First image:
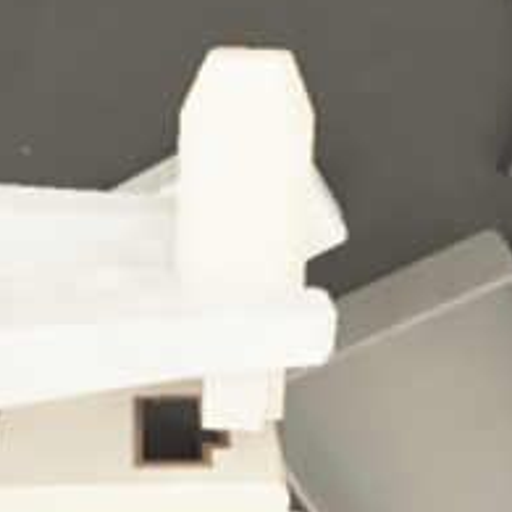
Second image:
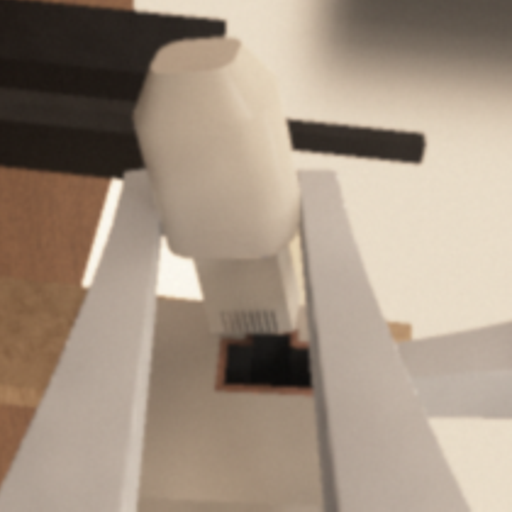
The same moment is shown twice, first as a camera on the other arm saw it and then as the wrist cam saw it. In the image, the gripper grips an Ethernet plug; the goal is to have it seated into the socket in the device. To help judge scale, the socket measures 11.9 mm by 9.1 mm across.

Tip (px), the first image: (234, 409)
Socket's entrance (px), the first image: (171, 430)
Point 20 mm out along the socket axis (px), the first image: (173, 277)
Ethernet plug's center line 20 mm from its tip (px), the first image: (241, 244)
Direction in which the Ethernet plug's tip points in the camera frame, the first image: [-0.02, 0.96, 0.28]
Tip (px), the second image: (256, 316)
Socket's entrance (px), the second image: (270, 366)
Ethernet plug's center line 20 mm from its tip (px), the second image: (228, 195)
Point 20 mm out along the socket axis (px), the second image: (273, 242)
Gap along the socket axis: 1.3 mm
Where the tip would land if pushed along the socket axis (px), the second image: (256, 323)
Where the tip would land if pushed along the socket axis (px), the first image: (233, 418)
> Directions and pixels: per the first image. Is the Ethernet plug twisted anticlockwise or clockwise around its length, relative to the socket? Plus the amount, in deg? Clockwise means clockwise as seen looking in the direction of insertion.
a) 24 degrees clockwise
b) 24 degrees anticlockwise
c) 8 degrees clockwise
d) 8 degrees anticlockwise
c
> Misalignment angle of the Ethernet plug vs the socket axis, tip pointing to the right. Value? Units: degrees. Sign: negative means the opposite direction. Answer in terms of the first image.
0
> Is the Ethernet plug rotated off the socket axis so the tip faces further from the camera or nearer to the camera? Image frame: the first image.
Nearer
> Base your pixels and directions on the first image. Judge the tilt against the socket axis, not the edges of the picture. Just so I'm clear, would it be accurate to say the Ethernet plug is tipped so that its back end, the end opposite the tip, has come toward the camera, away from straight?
No
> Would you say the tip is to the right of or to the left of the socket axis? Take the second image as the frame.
Left
